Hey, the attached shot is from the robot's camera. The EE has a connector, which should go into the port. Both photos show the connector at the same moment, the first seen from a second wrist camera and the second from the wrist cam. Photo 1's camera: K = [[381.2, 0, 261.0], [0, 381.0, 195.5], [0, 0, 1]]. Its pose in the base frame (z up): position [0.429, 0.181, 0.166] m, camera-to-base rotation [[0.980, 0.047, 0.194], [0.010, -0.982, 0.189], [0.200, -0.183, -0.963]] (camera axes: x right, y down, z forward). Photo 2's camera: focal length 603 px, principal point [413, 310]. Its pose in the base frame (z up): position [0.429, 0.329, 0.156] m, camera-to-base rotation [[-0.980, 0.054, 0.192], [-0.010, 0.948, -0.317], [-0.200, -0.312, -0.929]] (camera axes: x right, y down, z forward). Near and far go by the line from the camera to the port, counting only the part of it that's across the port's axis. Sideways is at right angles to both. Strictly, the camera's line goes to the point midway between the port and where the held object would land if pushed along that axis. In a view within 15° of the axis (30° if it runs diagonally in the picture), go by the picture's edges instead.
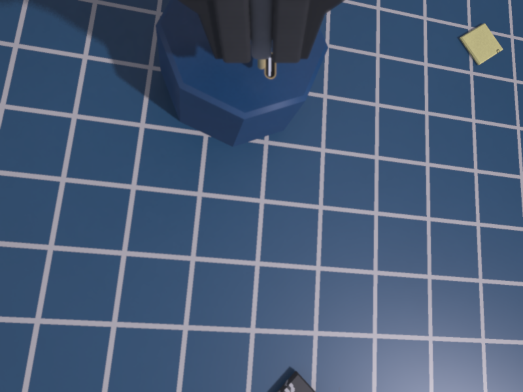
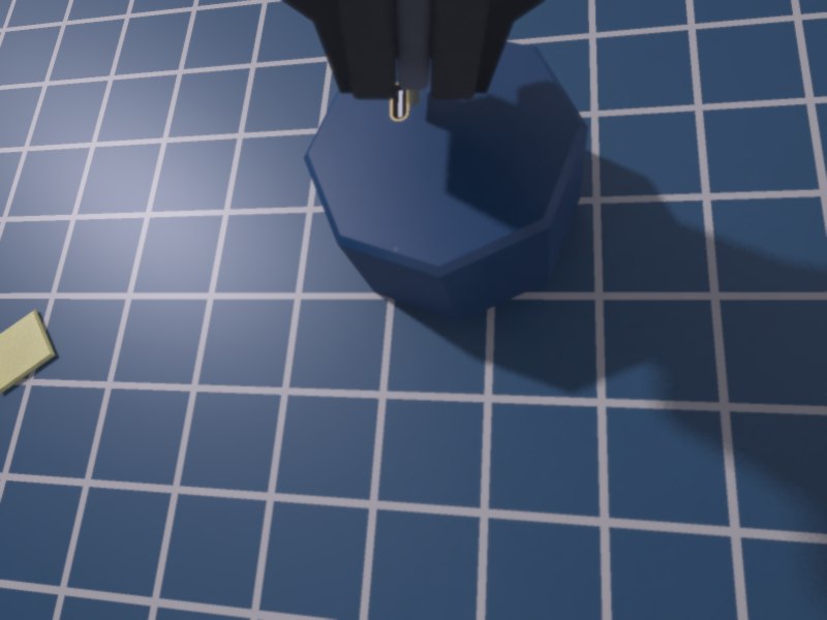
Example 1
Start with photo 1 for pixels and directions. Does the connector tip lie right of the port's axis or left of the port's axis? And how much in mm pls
3.5 mm left
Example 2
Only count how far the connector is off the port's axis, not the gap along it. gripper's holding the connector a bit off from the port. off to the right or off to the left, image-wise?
to the left
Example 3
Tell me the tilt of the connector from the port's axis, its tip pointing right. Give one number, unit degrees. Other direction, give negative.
12
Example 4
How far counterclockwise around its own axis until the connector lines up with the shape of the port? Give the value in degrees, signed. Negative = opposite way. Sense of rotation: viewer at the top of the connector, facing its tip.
0
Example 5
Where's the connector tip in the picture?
[261, 58]
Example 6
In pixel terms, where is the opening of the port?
[270, 65]
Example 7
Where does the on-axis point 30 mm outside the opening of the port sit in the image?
[296, 5]
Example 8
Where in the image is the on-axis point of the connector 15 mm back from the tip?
[261, 26]
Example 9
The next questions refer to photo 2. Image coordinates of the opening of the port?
[399, 101]
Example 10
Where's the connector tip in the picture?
[413, 88]
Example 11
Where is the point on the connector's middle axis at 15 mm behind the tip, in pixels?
[413, 38]
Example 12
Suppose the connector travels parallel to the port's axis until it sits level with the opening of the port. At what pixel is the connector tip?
[416, 99]
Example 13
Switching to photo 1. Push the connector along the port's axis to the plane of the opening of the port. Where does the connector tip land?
[259, 63]
